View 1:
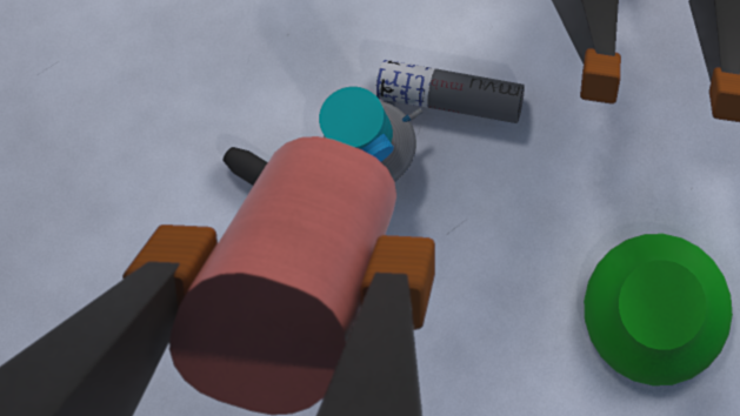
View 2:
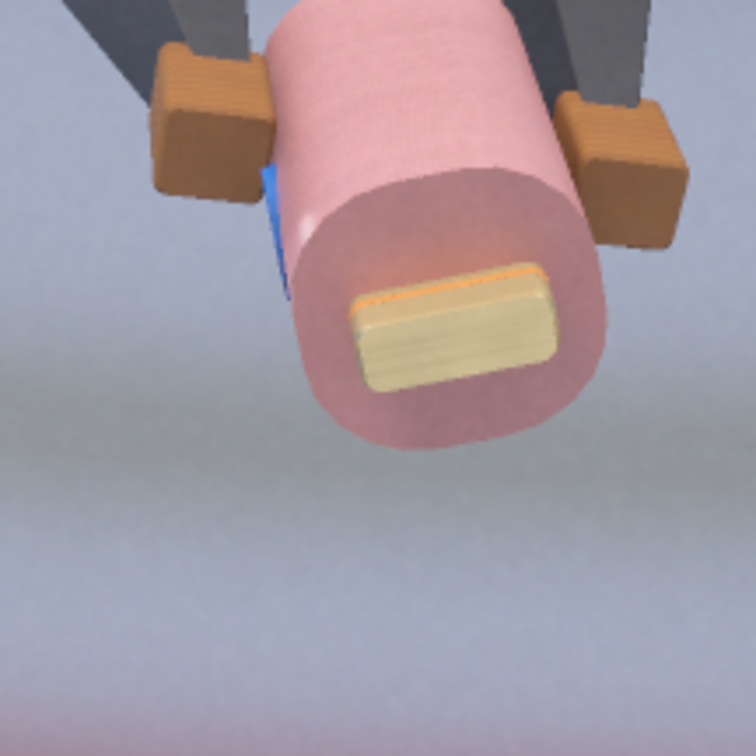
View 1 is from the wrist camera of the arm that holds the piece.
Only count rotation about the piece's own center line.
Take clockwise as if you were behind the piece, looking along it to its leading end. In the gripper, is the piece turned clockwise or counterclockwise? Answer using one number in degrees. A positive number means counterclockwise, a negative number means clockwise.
-19.7
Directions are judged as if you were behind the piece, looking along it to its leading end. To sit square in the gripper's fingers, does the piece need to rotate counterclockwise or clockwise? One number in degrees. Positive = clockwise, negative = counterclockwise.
-19.7
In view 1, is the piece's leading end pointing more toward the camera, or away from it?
away
